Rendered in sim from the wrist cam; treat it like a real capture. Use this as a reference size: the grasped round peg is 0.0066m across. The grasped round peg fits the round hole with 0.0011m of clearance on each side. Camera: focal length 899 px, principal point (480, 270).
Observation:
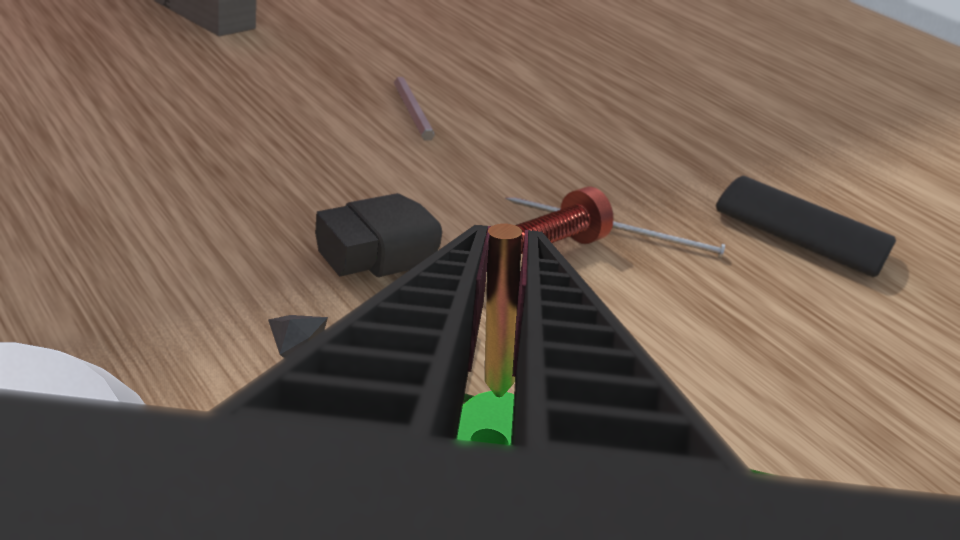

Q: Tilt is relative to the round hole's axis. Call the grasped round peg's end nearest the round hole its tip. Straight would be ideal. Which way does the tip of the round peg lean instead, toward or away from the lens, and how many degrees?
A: Toward the lens, 3°
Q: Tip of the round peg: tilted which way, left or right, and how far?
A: 9° to the right
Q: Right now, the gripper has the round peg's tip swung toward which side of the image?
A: Right
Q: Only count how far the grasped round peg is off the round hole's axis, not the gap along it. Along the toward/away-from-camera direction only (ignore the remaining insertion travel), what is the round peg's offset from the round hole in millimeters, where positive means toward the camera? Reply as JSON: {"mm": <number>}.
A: {"mm": -1.2}
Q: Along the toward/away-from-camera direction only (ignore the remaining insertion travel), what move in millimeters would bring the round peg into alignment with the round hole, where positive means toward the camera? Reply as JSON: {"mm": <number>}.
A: {"mm": 1.2}
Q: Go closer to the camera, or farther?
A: Closer.
